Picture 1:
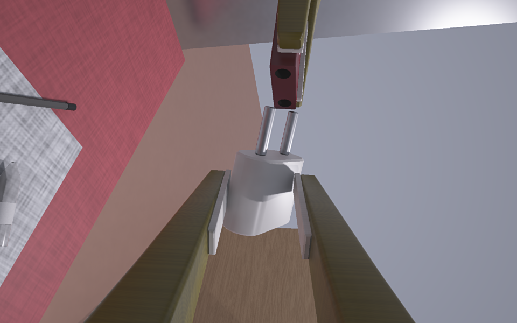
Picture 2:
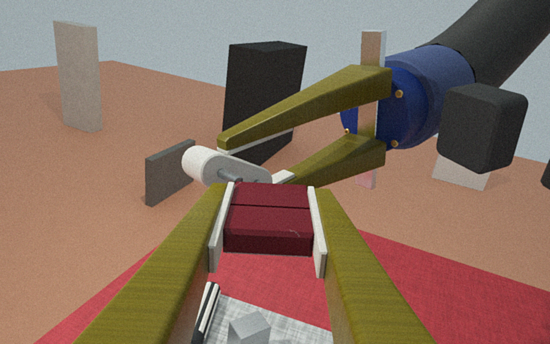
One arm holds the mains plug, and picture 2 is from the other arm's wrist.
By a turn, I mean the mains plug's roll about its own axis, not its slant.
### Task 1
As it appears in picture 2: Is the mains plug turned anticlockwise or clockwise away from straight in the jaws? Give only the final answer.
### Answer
Clockwise
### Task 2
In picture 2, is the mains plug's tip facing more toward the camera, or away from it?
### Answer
Toward
